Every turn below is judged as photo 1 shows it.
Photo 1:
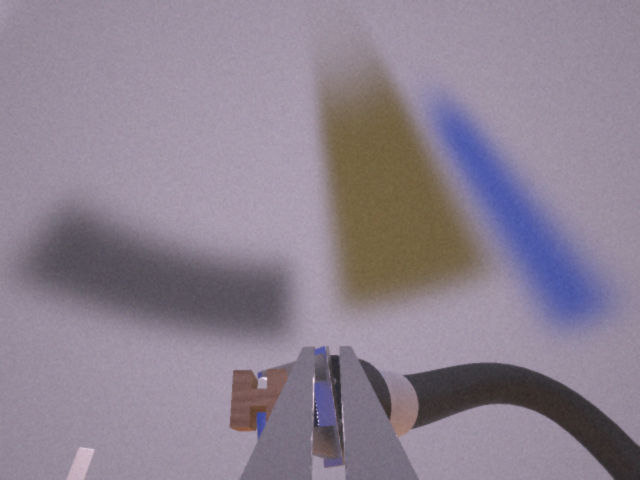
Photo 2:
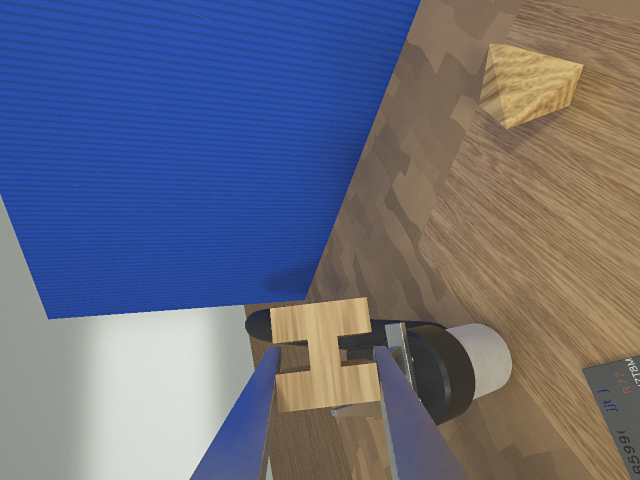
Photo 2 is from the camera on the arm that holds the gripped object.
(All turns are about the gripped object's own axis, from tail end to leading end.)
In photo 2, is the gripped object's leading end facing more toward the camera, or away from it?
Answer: Away

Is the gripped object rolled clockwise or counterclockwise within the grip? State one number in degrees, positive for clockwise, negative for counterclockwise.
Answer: +6
